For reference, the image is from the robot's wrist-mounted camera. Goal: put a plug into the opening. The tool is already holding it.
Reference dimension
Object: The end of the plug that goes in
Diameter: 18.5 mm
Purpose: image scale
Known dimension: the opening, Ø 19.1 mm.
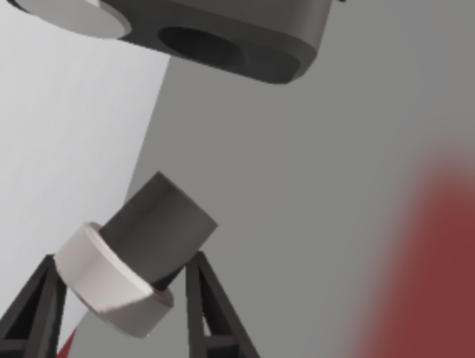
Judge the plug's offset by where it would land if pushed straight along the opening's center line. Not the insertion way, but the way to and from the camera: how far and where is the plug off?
10.0 mm too far from the camera
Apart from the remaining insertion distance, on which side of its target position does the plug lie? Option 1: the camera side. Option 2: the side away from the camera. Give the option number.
2
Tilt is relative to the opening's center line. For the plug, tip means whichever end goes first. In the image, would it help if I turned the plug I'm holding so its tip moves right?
No
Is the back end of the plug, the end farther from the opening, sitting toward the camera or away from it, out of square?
Away from it
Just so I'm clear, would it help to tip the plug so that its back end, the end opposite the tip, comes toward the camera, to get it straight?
Yes
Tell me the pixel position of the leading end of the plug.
[188, 197]
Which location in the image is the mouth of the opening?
[202, 47]
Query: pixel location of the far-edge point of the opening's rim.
[199, 61]
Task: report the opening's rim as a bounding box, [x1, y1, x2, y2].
[157, 26, 248, 66]
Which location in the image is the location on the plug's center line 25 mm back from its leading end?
[108, 285]
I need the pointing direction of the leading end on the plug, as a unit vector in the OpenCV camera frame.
[0.67, -0.74, 0.00]
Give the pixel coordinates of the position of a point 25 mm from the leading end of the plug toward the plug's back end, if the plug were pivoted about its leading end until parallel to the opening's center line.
[153, 314]
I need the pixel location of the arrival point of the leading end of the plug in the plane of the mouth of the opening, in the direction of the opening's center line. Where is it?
[226, 69]
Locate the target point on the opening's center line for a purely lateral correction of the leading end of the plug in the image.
[160, 184]
